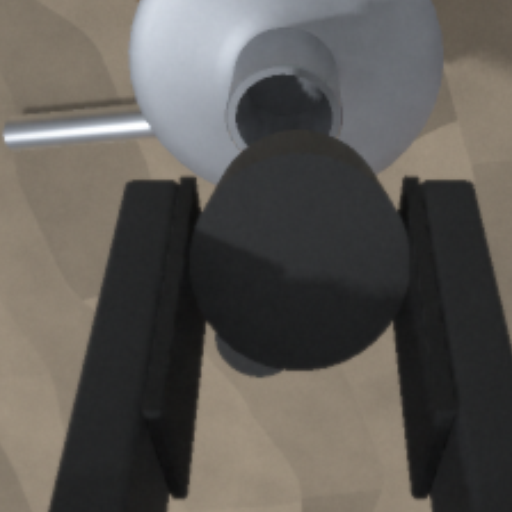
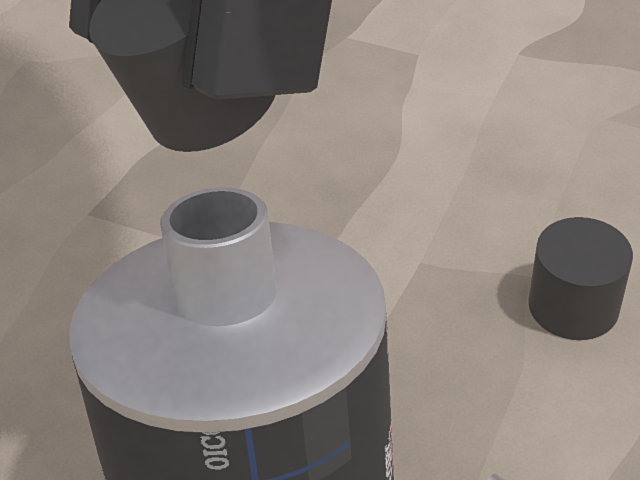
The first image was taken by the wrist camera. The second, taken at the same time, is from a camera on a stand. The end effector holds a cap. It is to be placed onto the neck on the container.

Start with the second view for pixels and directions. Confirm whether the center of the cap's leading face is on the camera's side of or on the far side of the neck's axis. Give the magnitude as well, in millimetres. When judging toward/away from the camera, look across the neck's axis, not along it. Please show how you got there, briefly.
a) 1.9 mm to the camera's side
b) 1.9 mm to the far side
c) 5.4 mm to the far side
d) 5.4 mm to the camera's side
The second view: leading end at [213, 100], neck at [213, 214]
The first view: leading end at [298, 215], neck at [284, 118]
Let g be the gap along the axis, d the offset away from the second view's camera, and s the offset to the right in the second view
s ≈ 3.2 mm
In the second view it looks 21.5 mm out along the axis: 0.84 g + 0.54 d = 21.5
In the first view it looks 2.9 mm across the axis (right is positive): 0.85 d - 0.53 s = 2.9
Solving: g = 22.1 mm, d = 5.4 mm
Answer: c
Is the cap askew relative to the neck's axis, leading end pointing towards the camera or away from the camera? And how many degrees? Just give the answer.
12° away
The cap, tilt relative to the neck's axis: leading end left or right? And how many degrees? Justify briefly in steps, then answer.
Leading end at [213, 100]
20 mm back along its center line: [168, 21]
If it were straight, that would be at [199, 1]
The difference has a component of 33.2 px left
At about 5.62 px/mm, that's 33.2 / 5.62 = 5.9 mm
Its tail end leans asin(5.9 / 20) = 17° that way, so its leading end points right
Answer: 17° right
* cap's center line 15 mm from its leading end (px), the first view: [299, 241]
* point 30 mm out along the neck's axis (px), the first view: [280, 213]
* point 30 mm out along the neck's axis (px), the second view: [193, 77]
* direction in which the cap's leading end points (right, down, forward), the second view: [0.33, 0.61, 0.72]
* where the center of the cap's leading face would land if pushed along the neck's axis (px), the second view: [227, 198]
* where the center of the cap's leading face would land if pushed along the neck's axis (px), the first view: [298, 146]
